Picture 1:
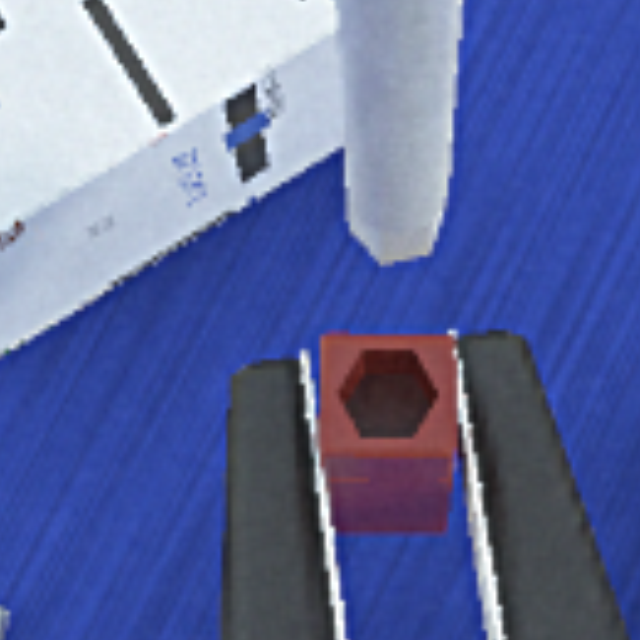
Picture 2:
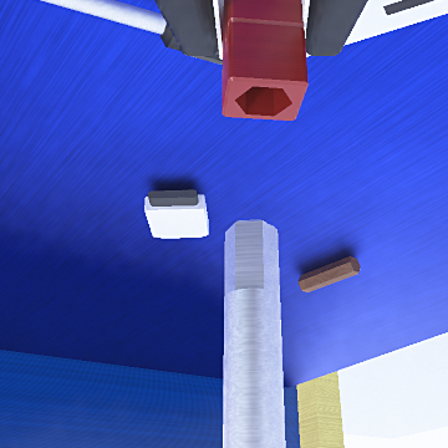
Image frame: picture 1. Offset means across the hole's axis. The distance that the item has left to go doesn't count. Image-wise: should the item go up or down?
Down
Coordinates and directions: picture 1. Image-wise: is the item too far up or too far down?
Too far up
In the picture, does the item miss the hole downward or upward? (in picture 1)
It misses upward in the picture.
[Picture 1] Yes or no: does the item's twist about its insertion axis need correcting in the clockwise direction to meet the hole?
Yes
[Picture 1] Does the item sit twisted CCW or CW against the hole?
It sits twisted 13° CCW.
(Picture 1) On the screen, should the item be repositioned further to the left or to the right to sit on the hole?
It should be repositioned further to the left.
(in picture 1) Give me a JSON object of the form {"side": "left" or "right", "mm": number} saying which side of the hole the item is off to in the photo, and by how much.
{"side": "right", "mm": 0.8}
